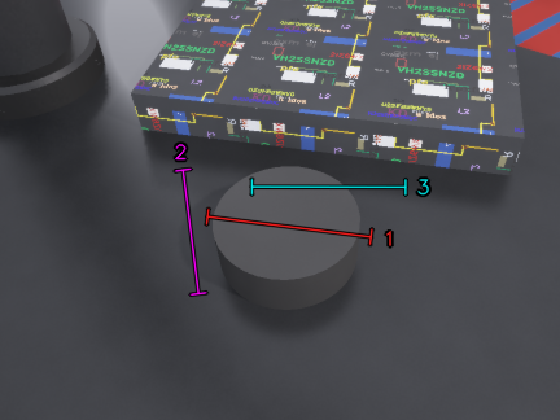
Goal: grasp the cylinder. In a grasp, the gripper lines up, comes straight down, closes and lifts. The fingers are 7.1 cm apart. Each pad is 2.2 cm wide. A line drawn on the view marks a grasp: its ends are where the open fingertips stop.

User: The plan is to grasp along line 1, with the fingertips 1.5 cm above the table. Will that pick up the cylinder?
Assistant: Yes
